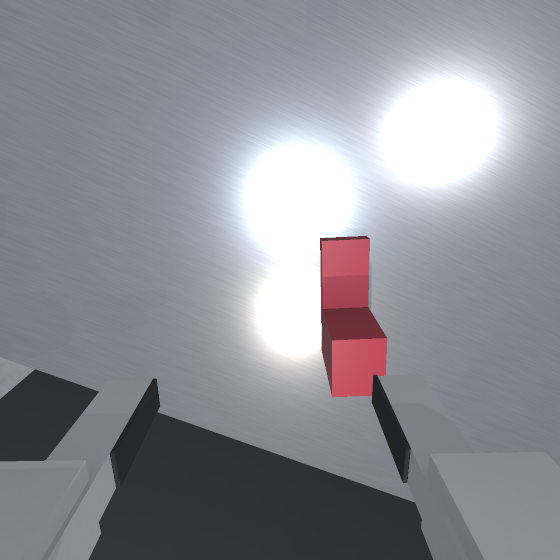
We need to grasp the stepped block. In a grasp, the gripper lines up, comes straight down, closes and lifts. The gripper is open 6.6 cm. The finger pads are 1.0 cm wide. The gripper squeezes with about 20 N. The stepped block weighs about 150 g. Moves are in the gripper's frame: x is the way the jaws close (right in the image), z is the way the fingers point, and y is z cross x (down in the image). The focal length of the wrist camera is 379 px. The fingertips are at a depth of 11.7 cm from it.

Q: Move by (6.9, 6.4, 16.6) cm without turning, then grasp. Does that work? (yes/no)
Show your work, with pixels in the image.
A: Open fingertips: (321, 337) and (406, 335)
Their height above the table: 5.3 cm
Way in: clear.
The fingers overlap it by 2.1 cm from their tips.
Width at the pads: 3.9 cm
Once gripped, the pads press on it head-on.
Weight: about 150 g
Center of mass: (348, 331), 0.5 cm horizontally from the middle of where it's gripped
The pads can hold that.
Answer: yes

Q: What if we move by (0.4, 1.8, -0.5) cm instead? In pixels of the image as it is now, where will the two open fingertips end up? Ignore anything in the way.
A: (173, 451) and (386, 447)

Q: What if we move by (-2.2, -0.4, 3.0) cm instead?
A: (122, 338) and (295, 334)
